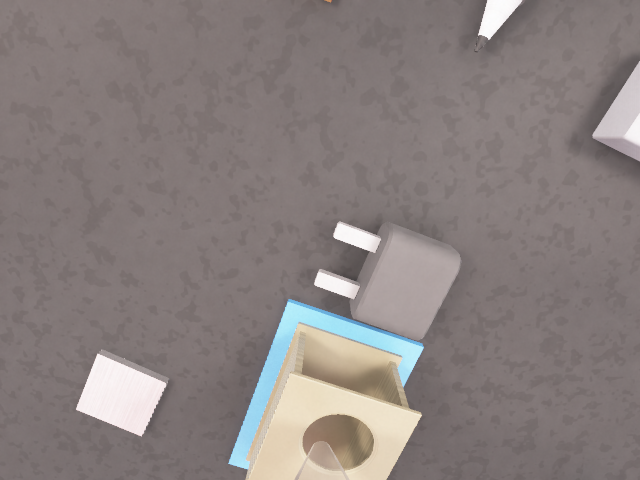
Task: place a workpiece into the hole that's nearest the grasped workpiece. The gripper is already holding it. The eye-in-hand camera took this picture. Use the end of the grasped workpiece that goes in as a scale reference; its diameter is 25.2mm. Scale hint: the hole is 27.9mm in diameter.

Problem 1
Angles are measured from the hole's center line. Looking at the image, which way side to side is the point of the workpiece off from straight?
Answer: Left
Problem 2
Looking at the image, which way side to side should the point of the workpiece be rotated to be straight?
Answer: Right
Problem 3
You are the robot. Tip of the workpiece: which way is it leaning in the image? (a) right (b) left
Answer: b
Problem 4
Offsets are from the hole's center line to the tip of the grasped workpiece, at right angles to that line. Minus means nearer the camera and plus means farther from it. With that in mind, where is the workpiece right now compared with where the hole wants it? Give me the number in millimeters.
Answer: -10 mm
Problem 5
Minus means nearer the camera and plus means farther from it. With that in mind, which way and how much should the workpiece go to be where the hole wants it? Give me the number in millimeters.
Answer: +10 mm
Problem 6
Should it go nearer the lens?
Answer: No
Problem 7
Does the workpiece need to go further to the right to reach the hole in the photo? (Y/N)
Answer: Y
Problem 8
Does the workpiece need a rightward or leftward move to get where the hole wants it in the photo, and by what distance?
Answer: Rightward, 6 mm
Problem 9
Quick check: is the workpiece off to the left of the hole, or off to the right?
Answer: It's off to the left.
